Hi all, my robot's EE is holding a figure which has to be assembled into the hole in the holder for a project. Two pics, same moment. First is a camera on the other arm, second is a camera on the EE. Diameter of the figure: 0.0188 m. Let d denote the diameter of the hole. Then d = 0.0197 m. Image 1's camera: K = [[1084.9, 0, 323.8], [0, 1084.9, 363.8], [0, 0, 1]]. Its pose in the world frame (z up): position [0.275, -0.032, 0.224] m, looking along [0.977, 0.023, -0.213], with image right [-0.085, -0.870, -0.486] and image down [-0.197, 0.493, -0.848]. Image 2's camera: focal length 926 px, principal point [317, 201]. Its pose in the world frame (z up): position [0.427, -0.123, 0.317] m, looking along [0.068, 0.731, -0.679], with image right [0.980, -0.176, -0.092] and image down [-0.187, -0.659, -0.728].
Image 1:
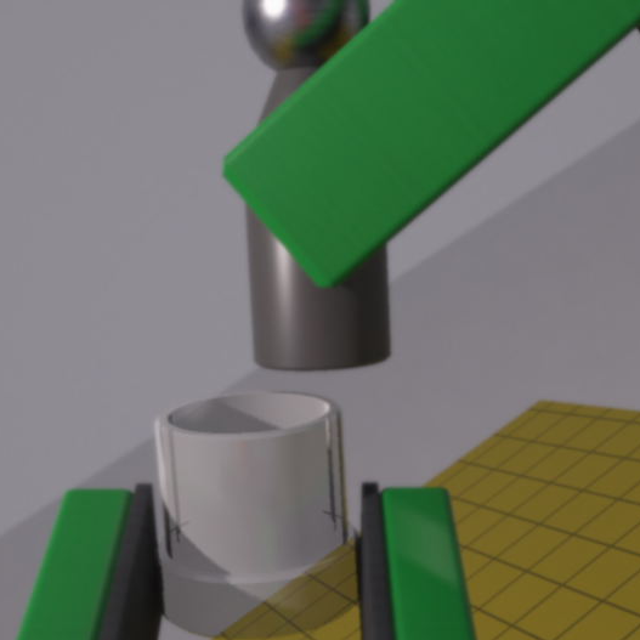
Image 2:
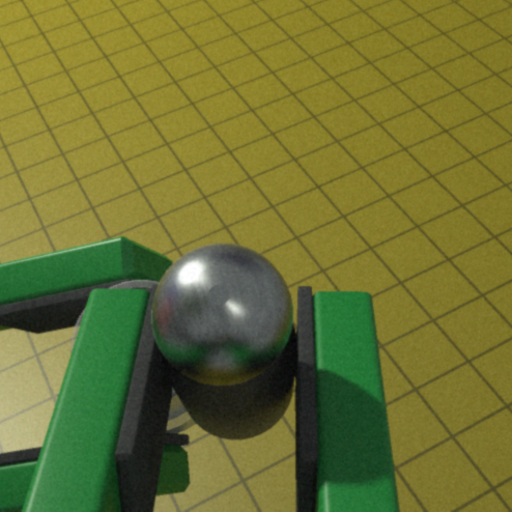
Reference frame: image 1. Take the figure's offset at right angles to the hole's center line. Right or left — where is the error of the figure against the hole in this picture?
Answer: Right
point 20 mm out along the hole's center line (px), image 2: [112, 313]

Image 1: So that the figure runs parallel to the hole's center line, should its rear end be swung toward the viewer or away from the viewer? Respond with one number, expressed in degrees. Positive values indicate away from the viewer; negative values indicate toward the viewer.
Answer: -2.6

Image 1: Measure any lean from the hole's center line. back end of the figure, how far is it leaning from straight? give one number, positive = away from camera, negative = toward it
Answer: +2.6°

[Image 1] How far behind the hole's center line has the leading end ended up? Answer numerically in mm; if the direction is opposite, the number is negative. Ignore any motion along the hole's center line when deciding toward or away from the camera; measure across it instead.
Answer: 16.3
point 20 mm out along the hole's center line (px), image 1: [237, 247]
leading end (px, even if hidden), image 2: [237, 382]
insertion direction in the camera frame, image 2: [0.00, 0.36, 0.93]
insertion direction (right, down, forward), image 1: [0.05, 0.98, 0.20]
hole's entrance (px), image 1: [248, 411]
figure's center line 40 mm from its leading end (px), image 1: [308, 58]
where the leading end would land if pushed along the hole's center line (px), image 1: [323, 378]
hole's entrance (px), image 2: [136, 342]
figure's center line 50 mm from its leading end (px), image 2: [220, 304]
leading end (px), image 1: [322, 360]
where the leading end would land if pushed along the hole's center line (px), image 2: [238, 384]

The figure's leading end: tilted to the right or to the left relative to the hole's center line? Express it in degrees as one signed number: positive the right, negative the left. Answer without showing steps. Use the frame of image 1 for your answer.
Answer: -0.5

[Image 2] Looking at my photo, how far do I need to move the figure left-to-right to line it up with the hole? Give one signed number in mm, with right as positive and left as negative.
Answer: -17.6 mm

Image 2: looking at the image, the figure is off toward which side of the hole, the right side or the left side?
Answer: the right side

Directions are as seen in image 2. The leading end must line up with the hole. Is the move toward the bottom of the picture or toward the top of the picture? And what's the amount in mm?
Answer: up, 7.2 mm

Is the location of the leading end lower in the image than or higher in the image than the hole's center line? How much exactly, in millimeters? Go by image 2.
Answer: lower, 7.2 mm
